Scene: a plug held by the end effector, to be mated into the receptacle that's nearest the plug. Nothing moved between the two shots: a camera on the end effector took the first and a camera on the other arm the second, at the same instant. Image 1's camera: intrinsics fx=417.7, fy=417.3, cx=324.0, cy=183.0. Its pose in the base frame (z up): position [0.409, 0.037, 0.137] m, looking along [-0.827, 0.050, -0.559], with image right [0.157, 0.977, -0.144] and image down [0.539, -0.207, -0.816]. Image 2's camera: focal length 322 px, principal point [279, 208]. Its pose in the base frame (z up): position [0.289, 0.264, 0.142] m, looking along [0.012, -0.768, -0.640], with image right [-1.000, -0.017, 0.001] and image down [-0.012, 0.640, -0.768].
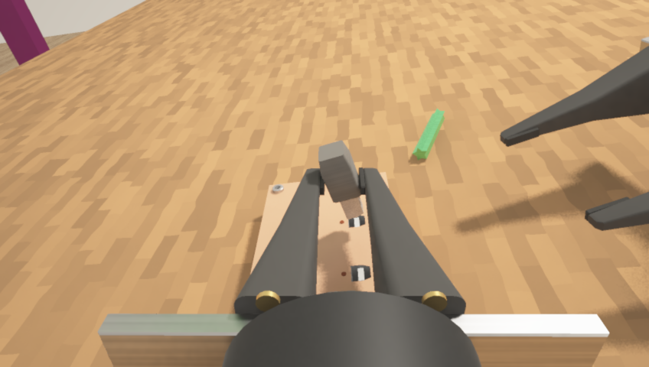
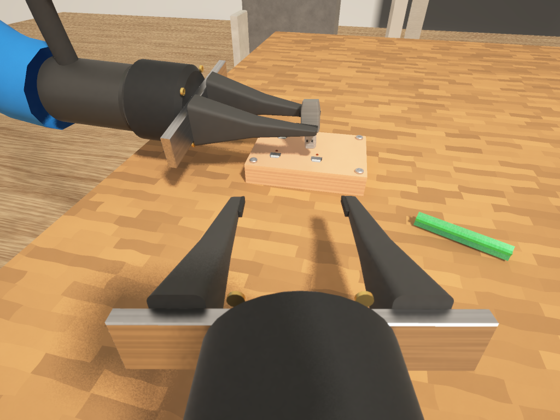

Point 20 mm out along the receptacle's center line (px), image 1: [351, 184]
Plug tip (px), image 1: [355, 211]
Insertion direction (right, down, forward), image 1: [0.14, 0.82, 0.56]
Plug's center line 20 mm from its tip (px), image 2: [310, 119]
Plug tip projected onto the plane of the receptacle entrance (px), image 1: [357, 228]
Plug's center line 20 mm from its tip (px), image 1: [340, 176]
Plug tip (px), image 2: [310, 147]
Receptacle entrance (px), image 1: [356, 220]
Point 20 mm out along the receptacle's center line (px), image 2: [318, 134]
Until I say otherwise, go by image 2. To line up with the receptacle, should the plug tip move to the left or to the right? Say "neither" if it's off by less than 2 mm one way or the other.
Right
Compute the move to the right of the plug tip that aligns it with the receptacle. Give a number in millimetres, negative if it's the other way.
+5
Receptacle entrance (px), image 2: [316, 159]
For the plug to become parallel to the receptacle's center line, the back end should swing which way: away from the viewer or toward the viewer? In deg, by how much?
11° toward
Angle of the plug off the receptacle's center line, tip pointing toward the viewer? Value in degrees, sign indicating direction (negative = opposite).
+11
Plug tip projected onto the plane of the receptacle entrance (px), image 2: [309, 158]
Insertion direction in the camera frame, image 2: [0.00, 0.77, 0.64]
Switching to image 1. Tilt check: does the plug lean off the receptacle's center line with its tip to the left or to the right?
Right
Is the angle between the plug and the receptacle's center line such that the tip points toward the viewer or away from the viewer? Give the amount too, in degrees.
4° away
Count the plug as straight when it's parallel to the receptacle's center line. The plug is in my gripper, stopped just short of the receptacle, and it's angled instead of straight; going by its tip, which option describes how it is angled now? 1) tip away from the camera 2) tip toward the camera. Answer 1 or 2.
1
